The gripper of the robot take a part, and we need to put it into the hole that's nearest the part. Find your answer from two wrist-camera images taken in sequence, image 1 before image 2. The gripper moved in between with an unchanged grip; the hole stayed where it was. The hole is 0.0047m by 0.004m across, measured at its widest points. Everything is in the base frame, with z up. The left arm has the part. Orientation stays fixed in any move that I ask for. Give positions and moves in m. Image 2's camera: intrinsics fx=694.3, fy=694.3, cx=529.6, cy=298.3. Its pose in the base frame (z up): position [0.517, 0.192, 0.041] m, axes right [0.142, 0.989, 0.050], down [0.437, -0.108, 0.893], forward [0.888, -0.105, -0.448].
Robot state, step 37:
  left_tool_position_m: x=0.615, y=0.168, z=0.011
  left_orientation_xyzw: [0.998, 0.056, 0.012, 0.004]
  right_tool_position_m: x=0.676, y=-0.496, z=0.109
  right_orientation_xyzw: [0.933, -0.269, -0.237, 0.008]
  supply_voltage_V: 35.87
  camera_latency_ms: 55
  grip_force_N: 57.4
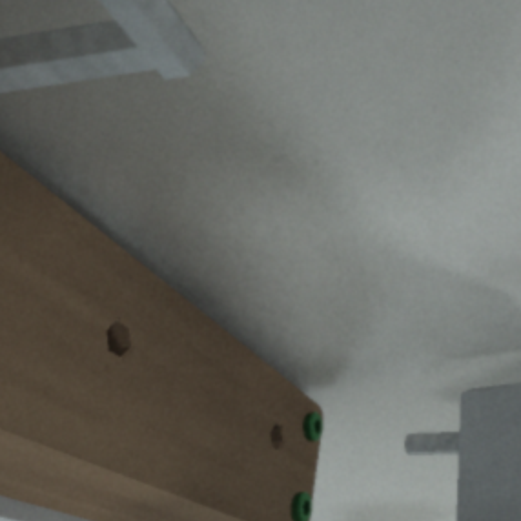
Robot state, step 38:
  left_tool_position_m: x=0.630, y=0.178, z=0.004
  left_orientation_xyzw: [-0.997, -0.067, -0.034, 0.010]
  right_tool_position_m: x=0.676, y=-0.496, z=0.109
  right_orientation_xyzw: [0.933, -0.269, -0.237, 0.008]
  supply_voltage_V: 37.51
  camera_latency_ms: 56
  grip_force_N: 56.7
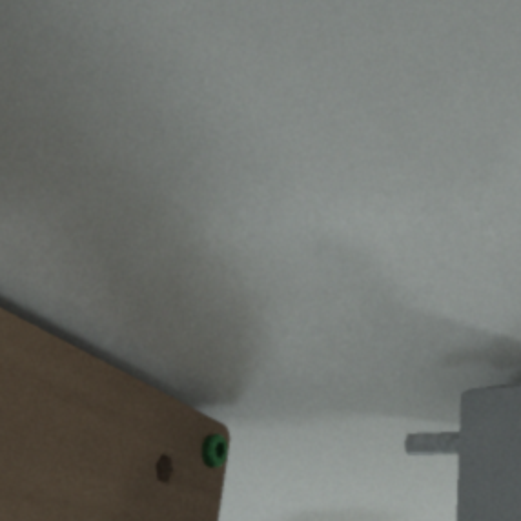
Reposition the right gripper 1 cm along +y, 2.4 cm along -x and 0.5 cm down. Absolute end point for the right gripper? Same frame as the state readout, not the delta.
x=0.652, y=-0.486, z=0.104
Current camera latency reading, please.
56 ms
